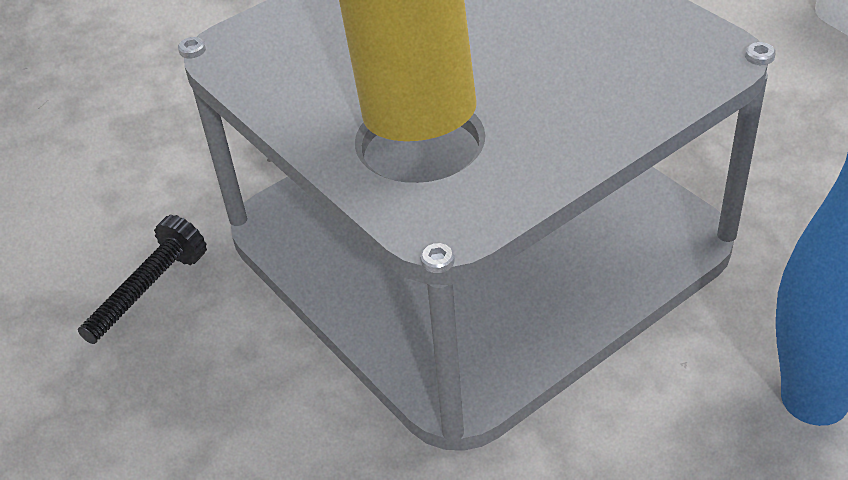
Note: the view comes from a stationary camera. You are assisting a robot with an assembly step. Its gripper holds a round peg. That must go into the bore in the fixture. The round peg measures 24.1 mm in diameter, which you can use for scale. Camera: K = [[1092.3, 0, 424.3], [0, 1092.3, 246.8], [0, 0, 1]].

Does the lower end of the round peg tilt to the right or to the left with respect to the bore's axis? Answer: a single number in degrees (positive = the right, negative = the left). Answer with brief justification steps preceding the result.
Lower end at (419, 108)
10 mm back along its center line: (412, 66)
If it were straight, that would be at (415, 69)
The difference has a component of 2.7 px to the left
At about 4.93 px/mm, that's 2.7 / 4.93 = 0.5 mm
Its top leans asin(0.5 / 10) = 3° that way, so its lower end points to the right
So: 3
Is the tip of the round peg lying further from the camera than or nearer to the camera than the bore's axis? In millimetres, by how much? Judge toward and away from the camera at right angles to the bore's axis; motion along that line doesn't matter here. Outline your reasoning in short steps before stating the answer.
Lower end at (419, 108), bore at (419, 138)
Gap along the axis ≈ 7.9 mm
Pushed straight in, it lands at (421, 137)
Its miss has a component of 0.8 px further from the camera
Scale that way ≈ 3.03 px/mm
Offset = 0.8 / 3.03 = 0.3 mm
So: Further, 0.3 mm
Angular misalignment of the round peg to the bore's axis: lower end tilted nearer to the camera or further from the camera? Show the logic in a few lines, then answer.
If it were straight, the round peg would be seen about 51° from end-on
It's seen about 58° from end-on
Its top leans 58 - 51 = 7° further from the camera, so its lower end points nearer to the camera
So: Nearer
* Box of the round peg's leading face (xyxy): [362, 77, 476, 141]
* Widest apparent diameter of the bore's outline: 118 px
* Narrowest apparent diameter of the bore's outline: 76 px
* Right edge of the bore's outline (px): (478, 132)
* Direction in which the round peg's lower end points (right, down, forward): [0.13, 0.76, 0.63]
